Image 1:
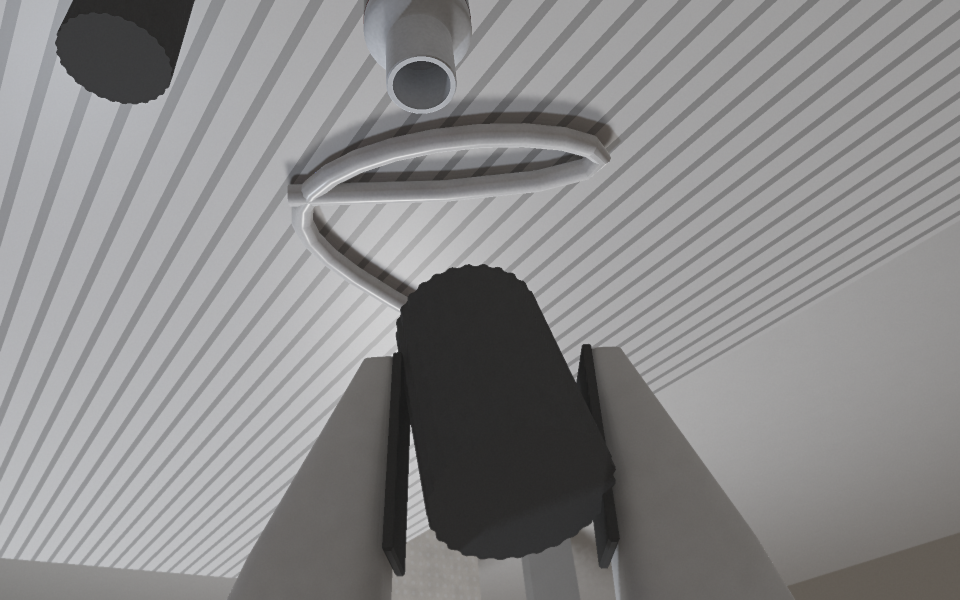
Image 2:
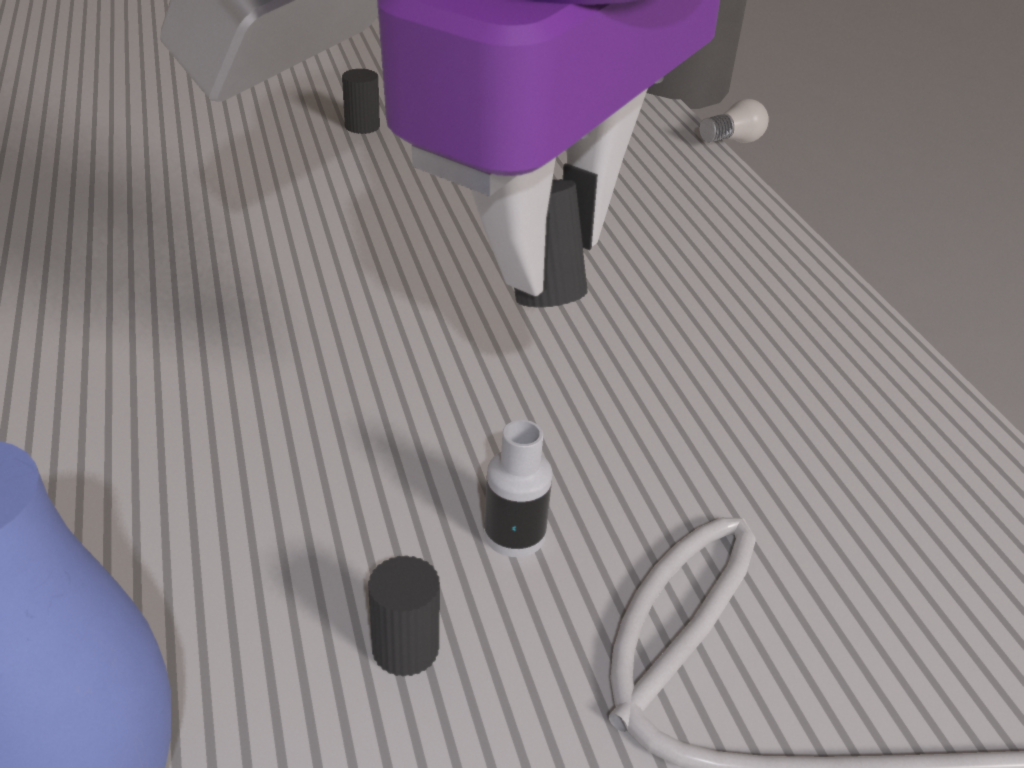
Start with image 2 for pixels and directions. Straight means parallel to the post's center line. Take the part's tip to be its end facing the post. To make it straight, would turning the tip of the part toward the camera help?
No
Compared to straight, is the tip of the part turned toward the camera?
Yes
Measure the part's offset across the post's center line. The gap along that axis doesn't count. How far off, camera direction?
1.8 mm too far from the camera.
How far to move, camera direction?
1.8 mm toward the camera.
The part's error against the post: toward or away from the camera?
Away
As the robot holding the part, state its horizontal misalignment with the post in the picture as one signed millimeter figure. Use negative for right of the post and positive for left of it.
-4.8 mm
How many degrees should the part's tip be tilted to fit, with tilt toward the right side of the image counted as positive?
-12°
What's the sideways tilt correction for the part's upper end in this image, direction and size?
Right, 12°
